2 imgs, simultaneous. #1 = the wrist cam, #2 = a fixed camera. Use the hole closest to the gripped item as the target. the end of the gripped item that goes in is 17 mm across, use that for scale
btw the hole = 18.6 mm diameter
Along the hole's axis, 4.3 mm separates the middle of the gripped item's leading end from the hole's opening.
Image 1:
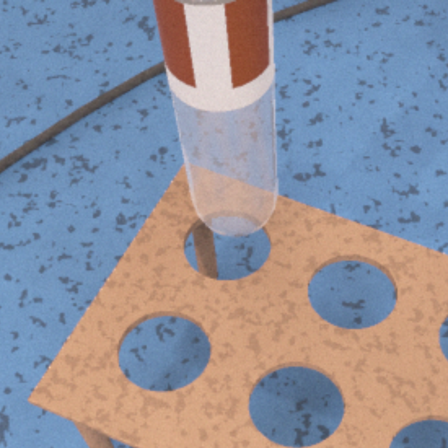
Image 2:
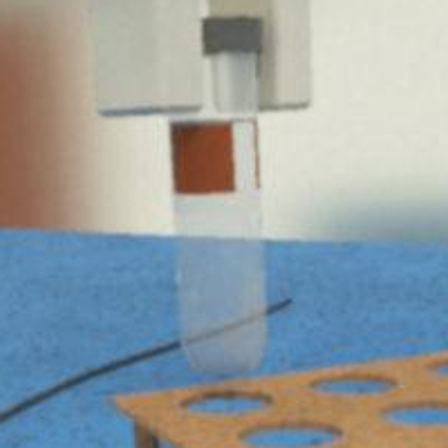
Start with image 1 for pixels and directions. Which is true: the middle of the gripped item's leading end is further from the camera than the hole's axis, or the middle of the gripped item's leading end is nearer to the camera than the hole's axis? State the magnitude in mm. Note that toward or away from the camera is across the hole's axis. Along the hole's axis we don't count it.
Further, 2 mm

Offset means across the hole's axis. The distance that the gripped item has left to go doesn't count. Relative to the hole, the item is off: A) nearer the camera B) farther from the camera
B

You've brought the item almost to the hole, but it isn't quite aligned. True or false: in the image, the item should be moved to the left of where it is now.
True

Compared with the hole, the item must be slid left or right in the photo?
Left

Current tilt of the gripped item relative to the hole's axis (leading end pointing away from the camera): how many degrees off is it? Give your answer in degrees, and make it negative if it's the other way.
1
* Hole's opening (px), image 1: (227, 244)
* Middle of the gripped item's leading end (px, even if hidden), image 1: (237, 221)
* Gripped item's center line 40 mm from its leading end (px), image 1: (216, 30)
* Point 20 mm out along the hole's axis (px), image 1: (219, 168)
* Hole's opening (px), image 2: (226, 401)
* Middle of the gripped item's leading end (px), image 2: (225, 376)
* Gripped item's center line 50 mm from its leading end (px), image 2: (212, 120)
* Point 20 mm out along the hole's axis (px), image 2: (222, 301)
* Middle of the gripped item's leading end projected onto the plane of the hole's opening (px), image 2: (226, 397)
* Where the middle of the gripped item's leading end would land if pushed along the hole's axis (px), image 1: (238, 236)

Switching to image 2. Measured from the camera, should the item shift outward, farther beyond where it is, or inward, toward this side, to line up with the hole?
Inward

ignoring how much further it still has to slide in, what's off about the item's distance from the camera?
it's too far
